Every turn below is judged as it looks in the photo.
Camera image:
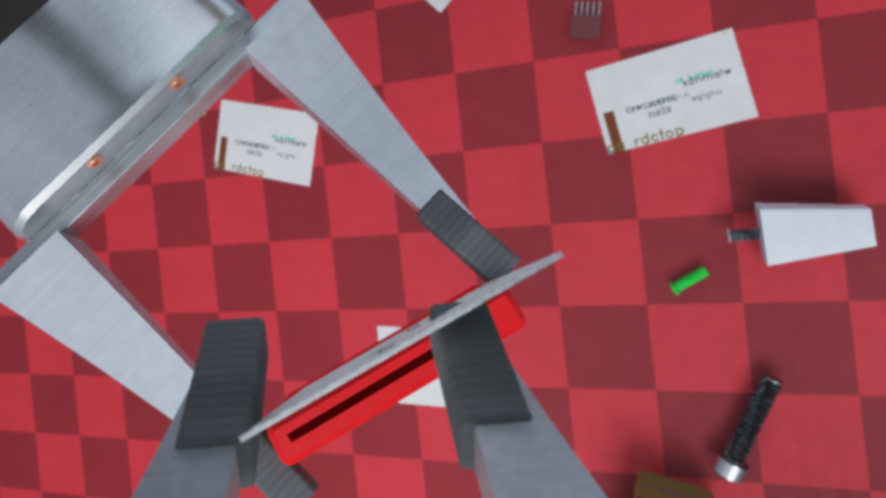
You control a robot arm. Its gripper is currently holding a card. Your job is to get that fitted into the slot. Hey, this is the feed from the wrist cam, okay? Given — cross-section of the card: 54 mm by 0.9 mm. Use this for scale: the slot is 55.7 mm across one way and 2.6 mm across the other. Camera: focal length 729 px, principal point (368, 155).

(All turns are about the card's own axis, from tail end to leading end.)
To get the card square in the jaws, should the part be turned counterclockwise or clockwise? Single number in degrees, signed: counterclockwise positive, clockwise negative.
-25
